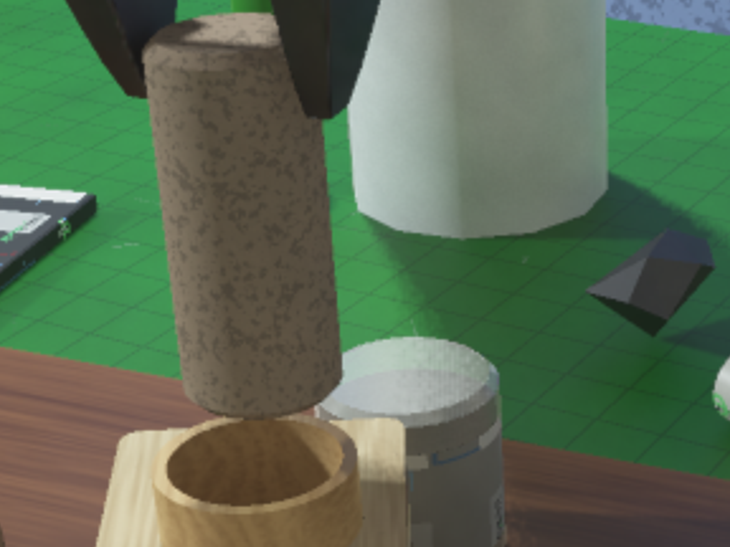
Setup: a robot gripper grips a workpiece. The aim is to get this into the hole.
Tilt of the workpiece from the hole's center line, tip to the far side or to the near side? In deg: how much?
2.2° to the near side

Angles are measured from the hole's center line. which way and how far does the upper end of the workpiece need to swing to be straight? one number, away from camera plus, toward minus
-2.2°
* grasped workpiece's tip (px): [264, 390]
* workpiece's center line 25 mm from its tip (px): [250, 254]

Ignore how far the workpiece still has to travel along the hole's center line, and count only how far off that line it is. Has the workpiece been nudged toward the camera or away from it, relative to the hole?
Away from it

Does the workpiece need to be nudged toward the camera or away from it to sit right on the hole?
Toward it
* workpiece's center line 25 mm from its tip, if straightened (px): [250, 257]
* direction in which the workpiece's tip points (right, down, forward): [0.03, 0.89, 0.46]
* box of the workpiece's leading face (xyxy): [196, 361, 331, 420]
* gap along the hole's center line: 11.0 mm
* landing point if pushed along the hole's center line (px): [270, 445]
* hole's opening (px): [254, 460]
